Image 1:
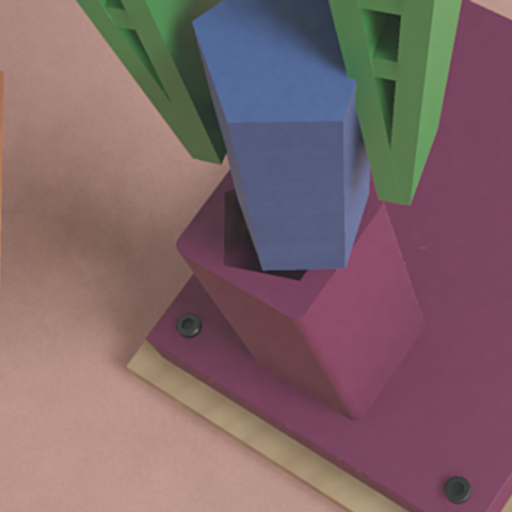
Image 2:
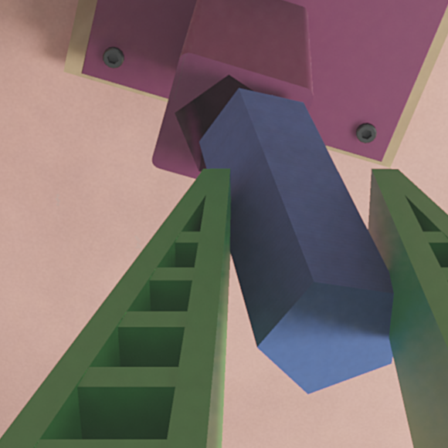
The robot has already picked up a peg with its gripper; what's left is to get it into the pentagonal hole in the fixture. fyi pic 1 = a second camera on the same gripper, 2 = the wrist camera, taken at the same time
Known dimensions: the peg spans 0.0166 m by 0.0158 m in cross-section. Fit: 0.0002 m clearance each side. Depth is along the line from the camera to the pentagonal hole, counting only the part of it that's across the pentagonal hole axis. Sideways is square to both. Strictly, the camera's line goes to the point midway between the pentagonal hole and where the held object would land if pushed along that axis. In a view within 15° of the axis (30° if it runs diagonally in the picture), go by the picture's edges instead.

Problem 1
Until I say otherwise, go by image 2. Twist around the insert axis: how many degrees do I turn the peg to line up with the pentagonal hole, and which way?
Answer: 17°, clockwise
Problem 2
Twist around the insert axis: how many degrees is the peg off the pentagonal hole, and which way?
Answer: 17°, counterclockwise
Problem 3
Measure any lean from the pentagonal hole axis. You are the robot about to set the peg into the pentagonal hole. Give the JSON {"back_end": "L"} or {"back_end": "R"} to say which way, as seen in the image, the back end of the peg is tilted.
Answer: {"back_end": "R"}
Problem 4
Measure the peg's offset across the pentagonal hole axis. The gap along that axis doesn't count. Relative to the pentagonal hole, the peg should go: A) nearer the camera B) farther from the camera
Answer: B
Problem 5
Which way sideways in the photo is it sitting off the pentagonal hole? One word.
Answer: right
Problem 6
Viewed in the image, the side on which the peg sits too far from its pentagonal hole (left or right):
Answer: Right
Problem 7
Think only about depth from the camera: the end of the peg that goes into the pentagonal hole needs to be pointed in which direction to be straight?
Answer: Away from the camera
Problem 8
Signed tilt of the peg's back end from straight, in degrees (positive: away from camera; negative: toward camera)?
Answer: +4°
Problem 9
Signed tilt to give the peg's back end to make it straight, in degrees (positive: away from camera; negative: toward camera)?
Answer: -4°
